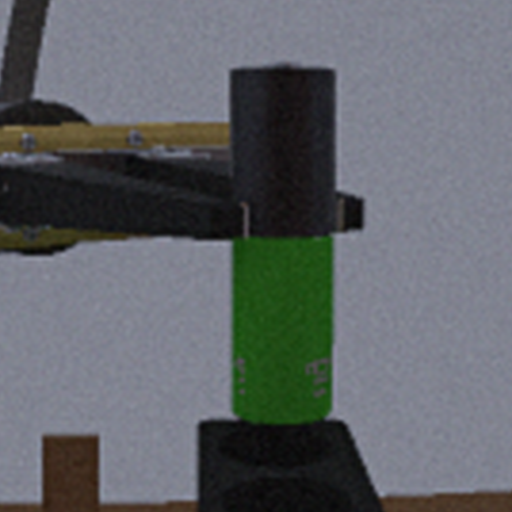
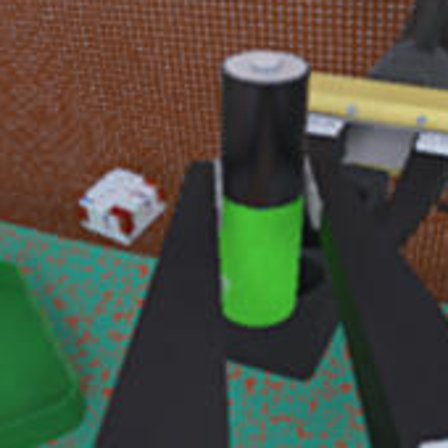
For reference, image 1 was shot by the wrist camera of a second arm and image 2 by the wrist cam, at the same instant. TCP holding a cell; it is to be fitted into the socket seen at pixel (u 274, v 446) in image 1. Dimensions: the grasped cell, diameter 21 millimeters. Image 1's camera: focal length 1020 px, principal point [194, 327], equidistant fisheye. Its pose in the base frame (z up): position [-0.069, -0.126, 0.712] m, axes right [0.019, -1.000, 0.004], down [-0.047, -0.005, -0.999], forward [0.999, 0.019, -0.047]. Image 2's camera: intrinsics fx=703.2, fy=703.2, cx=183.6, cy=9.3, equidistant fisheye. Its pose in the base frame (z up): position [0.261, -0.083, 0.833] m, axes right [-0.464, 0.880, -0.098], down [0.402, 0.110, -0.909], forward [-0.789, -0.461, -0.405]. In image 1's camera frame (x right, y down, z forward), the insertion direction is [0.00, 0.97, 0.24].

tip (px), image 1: [281, 410]
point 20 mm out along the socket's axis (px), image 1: [277, 345]
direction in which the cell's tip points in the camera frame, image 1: [0.01, 0.98, 0.21]
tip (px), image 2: [256, 301]
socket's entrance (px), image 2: [287, 273]
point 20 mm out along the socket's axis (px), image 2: [291, 216]
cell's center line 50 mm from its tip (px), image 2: [263, 142]
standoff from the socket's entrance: 0.001 m
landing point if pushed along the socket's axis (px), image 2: [256, 305]
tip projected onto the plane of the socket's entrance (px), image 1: [281, 416]
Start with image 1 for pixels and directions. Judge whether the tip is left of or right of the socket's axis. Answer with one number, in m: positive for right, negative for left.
+0.001
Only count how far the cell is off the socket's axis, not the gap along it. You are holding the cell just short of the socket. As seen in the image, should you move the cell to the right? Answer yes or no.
No
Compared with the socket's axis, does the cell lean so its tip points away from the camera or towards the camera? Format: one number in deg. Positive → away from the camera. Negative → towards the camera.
-2
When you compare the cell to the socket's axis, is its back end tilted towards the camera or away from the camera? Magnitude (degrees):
away, 2 degrees
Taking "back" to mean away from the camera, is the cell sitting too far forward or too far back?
too far back
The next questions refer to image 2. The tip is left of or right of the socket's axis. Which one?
left
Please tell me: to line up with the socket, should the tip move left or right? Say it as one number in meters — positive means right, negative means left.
+0.008
